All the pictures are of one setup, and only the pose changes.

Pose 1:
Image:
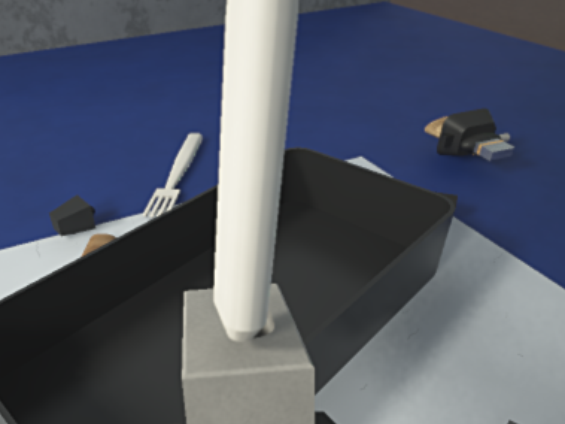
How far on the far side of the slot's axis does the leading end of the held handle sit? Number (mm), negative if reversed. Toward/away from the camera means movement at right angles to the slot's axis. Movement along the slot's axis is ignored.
-9.0
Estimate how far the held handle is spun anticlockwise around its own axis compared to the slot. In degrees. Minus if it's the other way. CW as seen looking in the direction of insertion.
+9
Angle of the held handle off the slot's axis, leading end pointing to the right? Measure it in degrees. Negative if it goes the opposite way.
-6
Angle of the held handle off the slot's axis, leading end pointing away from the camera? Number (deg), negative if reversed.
+5

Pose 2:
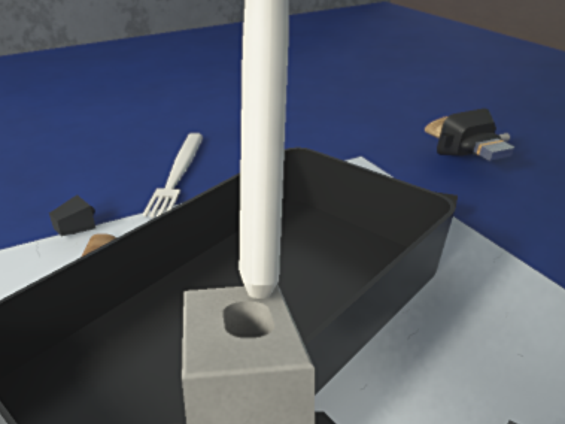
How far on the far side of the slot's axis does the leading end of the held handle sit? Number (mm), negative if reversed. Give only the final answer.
+11.8
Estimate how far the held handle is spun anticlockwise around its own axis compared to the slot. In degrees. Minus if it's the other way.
0
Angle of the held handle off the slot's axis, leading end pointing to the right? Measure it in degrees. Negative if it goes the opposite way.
-4
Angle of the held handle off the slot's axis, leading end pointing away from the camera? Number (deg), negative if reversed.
-4

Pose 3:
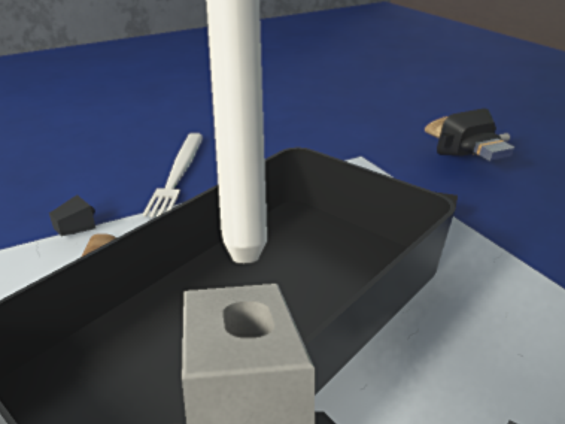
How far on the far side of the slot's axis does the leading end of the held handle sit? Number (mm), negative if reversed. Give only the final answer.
0.0
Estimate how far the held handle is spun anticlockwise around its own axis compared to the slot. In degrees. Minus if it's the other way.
0
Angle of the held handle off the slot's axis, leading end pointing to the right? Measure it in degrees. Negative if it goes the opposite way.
0
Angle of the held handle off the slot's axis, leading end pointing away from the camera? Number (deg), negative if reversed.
0

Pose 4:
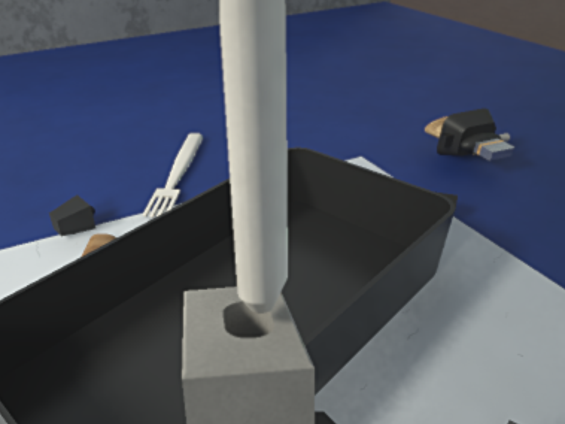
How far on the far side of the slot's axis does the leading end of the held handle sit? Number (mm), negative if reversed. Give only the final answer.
+0.4
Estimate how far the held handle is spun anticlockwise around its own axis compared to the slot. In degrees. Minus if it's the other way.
-25
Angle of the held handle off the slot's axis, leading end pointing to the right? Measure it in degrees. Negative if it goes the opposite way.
0
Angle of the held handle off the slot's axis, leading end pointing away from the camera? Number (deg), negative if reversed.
+8

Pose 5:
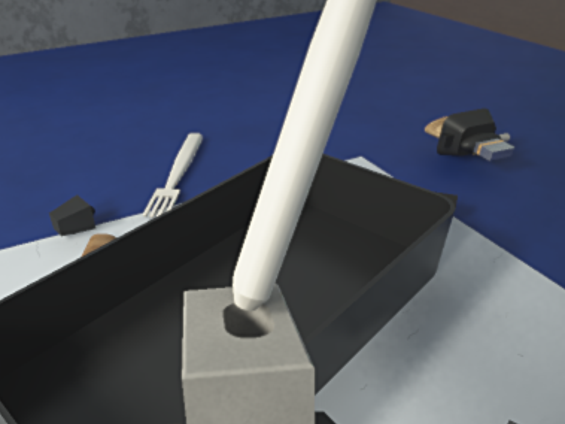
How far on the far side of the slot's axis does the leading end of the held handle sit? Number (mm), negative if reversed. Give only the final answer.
+5.8
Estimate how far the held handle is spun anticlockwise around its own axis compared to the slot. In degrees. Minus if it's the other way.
-7
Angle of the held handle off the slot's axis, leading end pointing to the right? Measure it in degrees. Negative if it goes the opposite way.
-20

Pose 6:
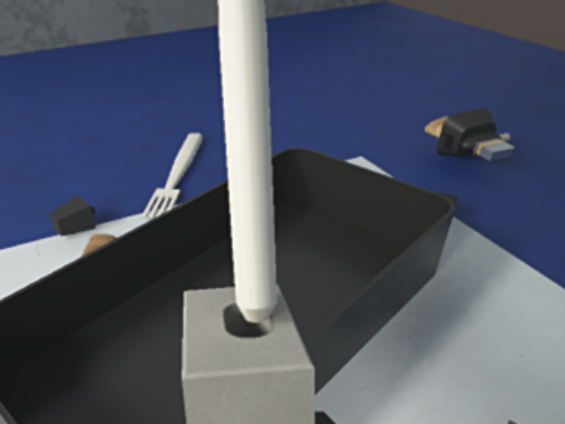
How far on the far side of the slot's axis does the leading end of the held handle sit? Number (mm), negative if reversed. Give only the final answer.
+1.3
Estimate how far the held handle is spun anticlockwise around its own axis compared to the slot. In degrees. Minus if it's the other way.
-5
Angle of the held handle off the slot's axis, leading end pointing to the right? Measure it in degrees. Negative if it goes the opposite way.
0
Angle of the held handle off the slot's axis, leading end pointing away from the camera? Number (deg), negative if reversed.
-3
